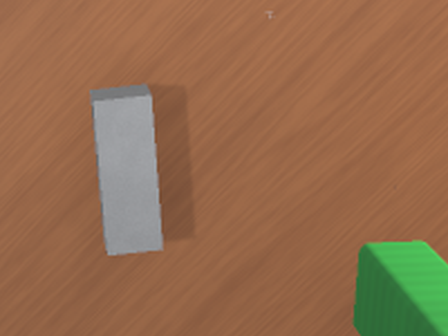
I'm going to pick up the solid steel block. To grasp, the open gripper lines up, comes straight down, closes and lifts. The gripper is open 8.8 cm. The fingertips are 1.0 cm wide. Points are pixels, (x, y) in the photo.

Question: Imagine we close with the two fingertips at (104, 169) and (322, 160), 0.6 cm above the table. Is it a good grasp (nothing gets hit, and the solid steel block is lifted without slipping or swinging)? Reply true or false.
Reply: false
